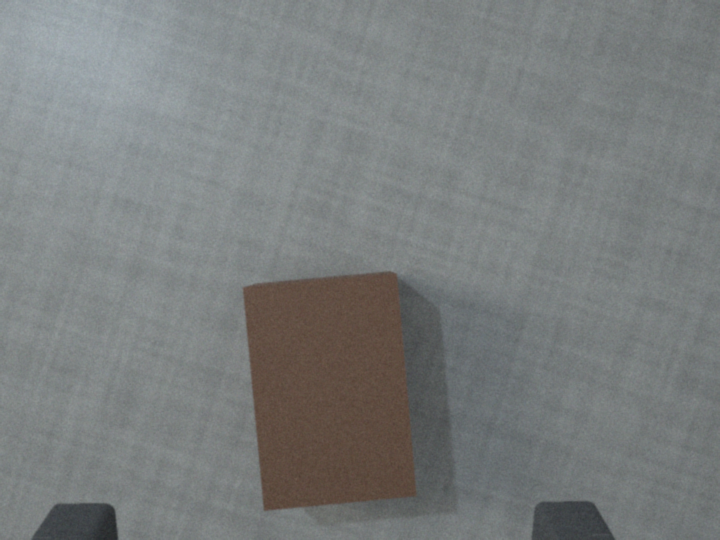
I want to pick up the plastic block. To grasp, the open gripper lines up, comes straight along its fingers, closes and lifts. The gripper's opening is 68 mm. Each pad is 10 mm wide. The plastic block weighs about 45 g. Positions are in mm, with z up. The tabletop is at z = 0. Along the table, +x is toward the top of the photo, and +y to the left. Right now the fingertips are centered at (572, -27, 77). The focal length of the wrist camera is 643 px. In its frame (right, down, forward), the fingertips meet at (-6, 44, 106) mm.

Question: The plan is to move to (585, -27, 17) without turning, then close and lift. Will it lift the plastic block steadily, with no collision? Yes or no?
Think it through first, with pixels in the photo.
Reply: Open fingertips: (202, 385) and (465, 385)
Their height above the table: 17 mm
Way in: clear.
The fingers overlap it by 8 mm from their tips.
Width at the pads: 38 mm
Once gripped, the pads press on it about 5° from head-on.
Weight: about 45 g
Center of mass: (331, 383)
The pads can hold that.
Answer: Yes

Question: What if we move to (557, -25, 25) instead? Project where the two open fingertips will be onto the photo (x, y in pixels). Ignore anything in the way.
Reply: (187, 502) and (462, 500)

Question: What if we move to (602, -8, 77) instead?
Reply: (0, 354) and (418, 355)

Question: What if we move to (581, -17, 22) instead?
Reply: (157, 404) and (430, 403)

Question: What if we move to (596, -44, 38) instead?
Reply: (256, 352) and (556, 352)

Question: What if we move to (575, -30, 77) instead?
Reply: (141, 520) and (552, 518)
